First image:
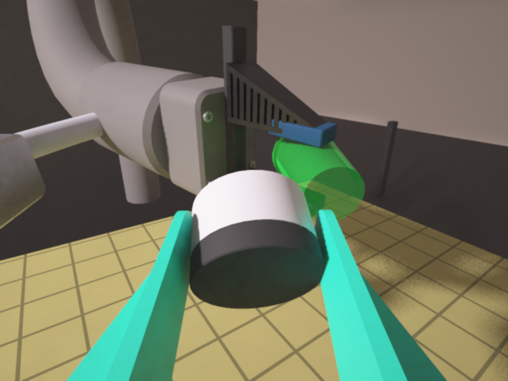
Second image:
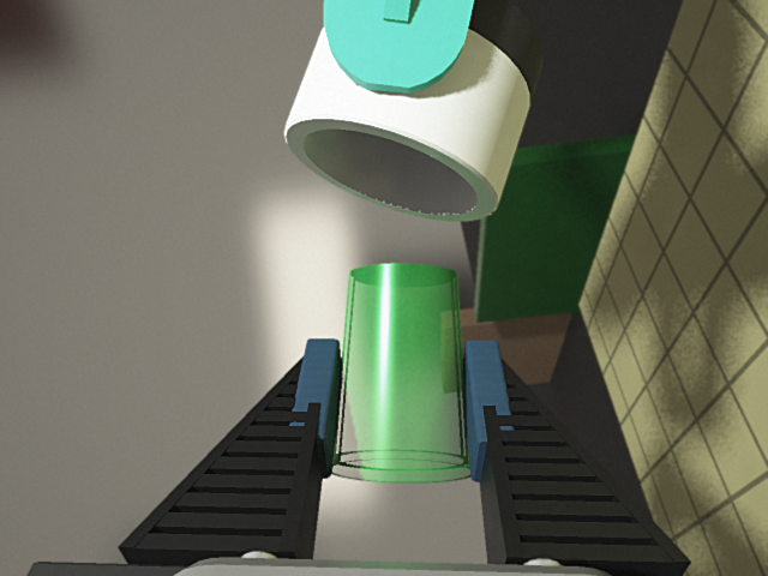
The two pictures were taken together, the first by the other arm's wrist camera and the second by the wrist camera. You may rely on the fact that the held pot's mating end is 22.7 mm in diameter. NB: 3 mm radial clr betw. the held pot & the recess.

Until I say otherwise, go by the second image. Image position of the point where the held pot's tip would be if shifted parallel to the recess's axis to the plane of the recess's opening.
x=415, y=236

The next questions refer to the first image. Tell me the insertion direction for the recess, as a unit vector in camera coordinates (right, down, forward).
[0.11, 0.73, -0.67]

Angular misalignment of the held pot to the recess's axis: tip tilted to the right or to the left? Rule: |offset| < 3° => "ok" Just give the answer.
Right

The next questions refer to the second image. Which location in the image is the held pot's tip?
x=403, y=274

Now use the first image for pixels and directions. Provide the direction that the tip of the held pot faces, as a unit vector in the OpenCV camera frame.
[0.12, 0.49, -0.86]

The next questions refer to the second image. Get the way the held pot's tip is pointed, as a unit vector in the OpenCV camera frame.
[0.02, -0.99, 0.15]

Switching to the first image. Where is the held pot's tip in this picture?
x=333, y=195

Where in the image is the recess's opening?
x=249, y=210

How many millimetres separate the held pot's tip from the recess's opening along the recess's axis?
8.6 mm

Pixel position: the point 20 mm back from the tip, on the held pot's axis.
x=316, y=171

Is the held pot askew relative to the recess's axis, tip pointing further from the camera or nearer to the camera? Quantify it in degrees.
17° nearer

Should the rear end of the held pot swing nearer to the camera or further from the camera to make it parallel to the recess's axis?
Nearer

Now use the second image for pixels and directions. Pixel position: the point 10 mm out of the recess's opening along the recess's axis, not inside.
x=368, y=236

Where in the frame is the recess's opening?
x=389, y=177

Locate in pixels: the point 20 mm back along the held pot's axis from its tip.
x=401, y=370

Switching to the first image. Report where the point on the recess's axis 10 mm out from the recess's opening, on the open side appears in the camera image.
x=246, y=186

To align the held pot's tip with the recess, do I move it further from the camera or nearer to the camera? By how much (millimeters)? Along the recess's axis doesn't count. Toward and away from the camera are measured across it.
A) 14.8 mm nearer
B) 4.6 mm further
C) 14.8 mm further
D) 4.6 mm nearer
A

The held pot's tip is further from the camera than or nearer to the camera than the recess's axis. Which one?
Further

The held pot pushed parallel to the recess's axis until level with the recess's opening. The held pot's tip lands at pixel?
x=341, y=214

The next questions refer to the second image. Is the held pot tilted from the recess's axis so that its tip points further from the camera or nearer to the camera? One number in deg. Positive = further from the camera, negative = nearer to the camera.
2
